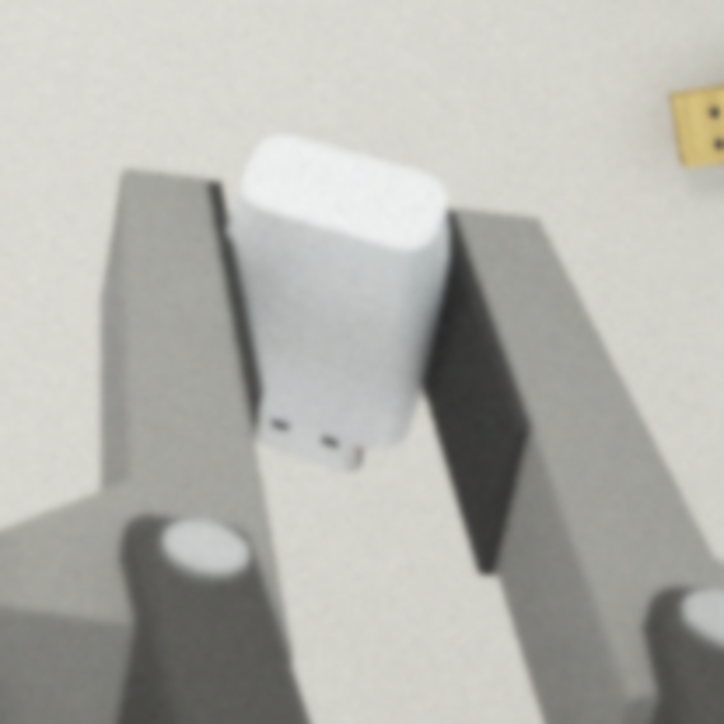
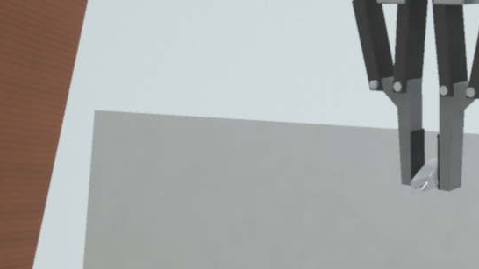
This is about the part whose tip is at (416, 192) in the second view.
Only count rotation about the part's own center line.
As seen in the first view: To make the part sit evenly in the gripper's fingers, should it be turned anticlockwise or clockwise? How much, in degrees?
anticlockwise, 19 degrees
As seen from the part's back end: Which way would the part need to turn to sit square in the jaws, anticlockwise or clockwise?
anticlockwise
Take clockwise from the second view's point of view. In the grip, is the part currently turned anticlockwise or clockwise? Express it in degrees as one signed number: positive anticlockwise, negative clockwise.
19
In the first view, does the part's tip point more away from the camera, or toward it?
away
